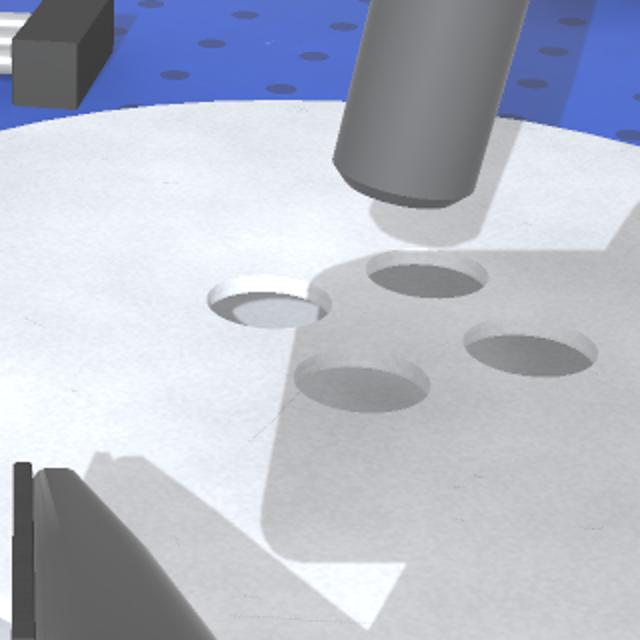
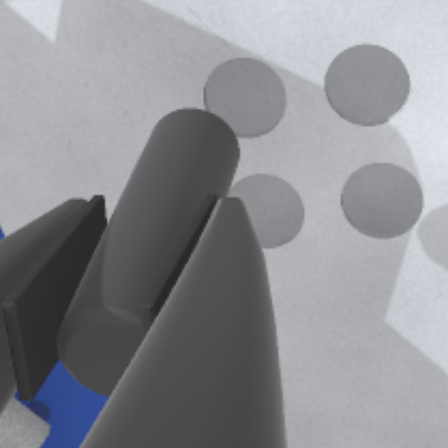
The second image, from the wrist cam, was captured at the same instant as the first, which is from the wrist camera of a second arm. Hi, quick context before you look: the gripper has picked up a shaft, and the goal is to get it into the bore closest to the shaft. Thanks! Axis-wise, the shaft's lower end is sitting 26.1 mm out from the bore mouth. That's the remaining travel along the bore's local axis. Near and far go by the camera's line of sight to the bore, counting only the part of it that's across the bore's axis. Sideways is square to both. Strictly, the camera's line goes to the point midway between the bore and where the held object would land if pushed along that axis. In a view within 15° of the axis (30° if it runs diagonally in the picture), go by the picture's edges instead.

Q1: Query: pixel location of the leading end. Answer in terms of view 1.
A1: (399, 188)

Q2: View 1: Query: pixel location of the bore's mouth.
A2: (361, 380)

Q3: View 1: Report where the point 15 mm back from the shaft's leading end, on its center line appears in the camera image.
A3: (434, 54)

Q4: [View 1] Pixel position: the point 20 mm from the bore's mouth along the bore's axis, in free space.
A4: (378, 225)

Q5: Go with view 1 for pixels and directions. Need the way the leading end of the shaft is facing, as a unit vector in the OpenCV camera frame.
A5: [-0.14, 0.85, 0.51]

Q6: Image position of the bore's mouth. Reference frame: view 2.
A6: (244, 98)

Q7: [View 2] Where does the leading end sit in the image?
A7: (196, 144)

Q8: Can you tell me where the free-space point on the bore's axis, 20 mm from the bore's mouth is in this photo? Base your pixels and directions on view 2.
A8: (225, 132)

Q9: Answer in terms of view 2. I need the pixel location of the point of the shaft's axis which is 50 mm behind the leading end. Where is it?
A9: (125, 323)

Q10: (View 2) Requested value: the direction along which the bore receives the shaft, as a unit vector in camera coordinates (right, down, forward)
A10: [0.00, -0.42, 0.91]

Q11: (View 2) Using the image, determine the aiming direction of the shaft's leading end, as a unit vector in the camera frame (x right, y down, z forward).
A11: [0.01, -0.56, 0.83]

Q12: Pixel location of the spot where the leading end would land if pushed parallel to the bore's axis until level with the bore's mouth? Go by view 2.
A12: (225, 98)

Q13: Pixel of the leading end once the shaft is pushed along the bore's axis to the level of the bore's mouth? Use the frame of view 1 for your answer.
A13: (375, 394)

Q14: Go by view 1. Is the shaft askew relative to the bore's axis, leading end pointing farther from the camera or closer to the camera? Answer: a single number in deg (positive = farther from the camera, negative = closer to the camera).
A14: -4.0

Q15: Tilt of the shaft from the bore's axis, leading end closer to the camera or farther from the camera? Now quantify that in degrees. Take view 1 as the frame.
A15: closer, 4.0 deg

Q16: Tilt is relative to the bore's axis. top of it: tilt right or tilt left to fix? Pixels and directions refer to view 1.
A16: left

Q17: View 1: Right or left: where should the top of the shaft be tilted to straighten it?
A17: left

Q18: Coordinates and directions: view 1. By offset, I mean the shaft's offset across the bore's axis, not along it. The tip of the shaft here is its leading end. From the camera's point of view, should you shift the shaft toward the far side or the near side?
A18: The far side

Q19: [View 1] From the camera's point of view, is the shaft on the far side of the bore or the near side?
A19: The near side
